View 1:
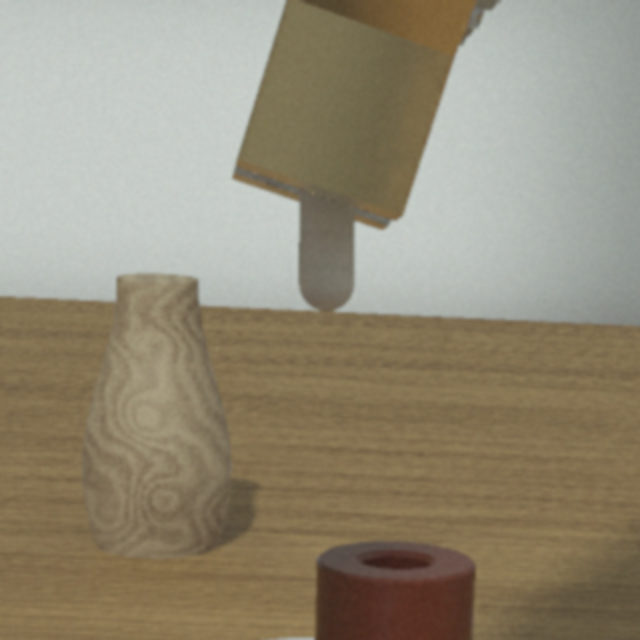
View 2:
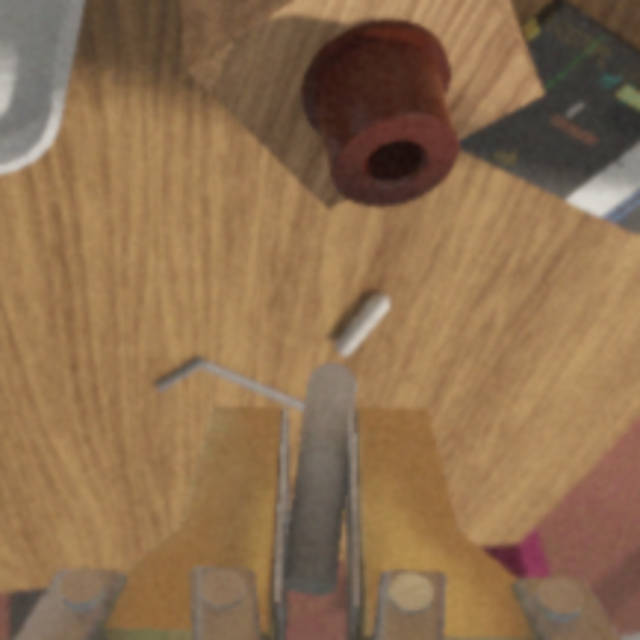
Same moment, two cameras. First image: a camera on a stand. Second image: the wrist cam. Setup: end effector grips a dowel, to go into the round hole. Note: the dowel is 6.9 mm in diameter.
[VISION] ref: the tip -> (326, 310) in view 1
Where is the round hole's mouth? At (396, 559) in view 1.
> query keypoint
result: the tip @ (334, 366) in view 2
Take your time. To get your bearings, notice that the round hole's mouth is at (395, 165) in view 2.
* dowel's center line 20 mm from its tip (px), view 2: (319, 496)

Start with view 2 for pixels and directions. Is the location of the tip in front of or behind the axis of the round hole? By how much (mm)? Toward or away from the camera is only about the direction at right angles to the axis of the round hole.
5.7 mm behind

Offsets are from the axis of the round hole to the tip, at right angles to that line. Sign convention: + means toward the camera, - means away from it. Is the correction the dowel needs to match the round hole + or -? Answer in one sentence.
The correction is +.
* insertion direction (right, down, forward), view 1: [-0.05, 0.96, 0.26]
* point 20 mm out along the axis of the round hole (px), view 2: (423, 274)

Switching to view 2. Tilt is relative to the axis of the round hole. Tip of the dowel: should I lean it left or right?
Left.

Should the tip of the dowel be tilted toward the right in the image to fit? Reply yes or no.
no
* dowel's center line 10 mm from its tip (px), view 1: (326, 229)
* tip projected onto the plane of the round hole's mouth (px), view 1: (320, 532)
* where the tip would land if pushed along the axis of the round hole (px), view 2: (305, 214)
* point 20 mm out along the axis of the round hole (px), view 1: (402, 395)

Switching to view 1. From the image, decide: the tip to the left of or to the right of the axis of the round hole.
left

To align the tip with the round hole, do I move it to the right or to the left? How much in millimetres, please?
9.4 mm right
